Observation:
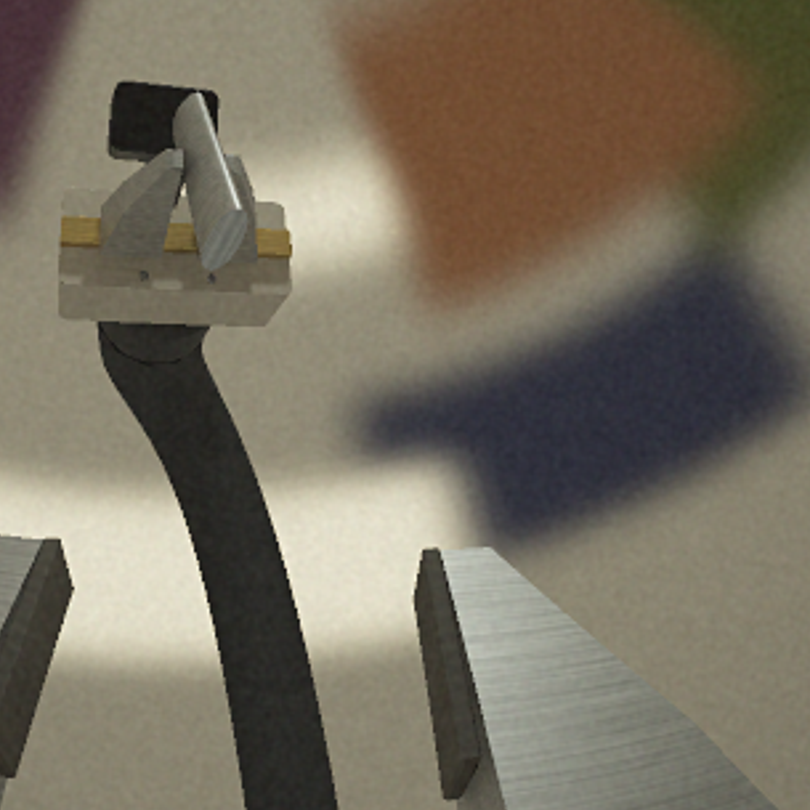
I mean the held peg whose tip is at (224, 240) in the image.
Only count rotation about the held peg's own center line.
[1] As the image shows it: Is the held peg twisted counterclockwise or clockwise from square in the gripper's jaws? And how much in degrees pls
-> Clockwise, 17.7°

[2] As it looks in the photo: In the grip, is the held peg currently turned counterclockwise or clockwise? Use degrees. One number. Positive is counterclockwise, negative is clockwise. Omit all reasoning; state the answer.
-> -17.7
